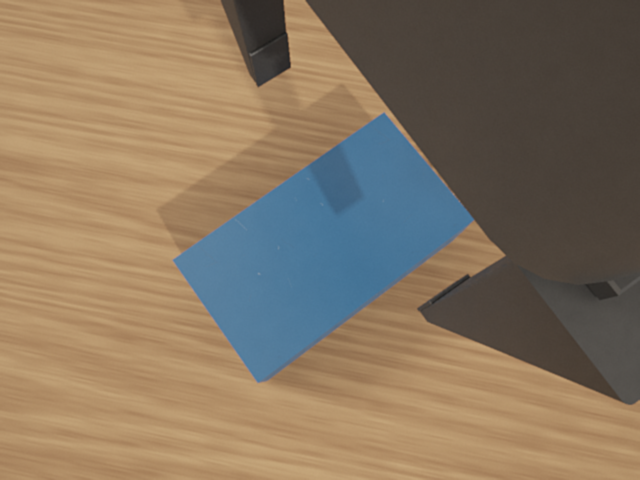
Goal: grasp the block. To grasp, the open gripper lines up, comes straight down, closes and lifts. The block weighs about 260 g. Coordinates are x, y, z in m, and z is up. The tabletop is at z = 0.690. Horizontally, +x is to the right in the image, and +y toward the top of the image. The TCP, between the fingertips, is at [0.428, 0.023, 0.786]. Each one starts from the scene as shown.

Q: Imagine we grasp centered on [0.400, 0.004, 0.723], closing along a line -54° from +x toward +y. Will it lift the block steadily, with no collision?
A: Yes.

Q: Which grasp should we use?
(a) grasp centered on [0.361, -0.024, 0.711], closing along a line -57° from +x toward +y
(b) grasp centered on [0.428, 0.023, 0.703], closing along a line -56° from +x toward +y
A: (b)

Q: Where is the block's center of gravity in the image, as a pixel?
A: [324, 249]

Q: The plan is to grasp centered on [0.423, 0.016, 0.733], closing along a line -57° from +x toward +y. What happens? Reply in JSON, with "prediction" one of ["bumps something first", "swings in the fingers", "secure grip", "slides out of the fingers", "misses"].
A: {"prediction": "misses"}

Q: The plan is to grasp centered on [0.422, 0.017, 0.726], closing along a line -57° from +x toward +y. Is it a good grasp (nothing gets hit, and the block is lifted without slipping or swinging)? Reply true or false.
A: true

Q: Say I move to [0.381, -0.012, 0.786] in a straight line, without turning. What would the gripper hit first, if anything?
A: Nothing
